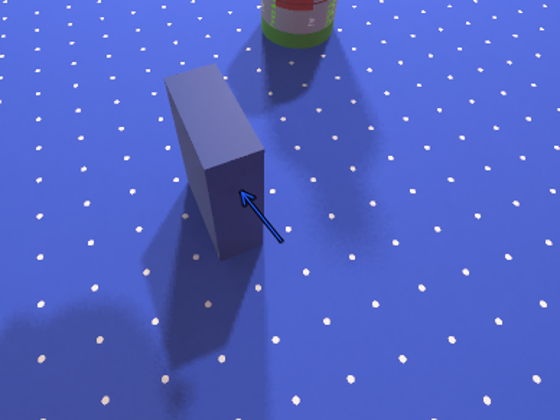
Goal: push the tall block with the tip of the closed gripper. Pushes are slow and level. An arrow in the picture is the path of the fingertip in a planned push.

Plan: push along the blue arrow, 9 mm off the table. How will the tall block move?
It slides along with almost no turn.
